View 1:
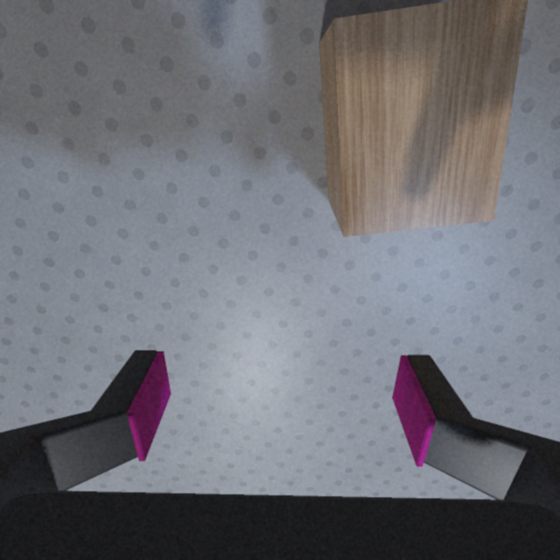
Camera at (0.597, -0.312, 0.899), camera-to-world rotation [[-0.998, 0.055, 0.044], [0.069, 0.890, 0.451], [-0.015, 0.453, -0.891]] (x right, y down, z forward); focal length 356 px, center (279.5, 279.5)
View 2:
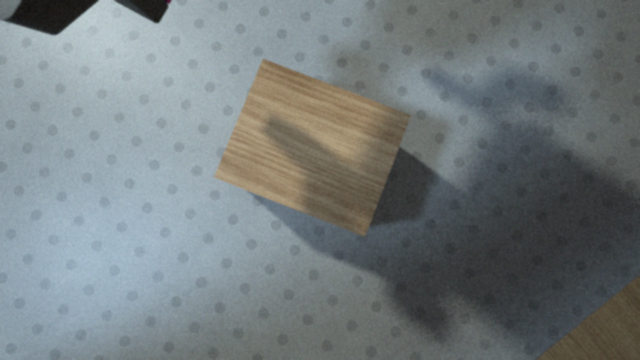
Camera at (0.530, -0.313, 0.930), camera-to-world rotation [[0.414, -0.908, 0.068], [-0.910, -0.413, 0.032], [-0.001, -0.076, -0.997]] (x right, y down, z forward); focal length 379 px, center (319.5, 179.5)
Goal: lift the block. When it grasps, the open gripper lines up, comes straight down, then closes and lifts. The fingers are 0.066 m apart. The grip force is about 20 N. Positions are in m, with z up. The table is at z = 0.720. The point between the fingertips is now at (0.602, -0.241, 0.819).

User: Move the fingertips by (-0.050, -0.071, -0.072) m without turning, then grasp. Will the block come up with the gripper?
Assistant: Yes
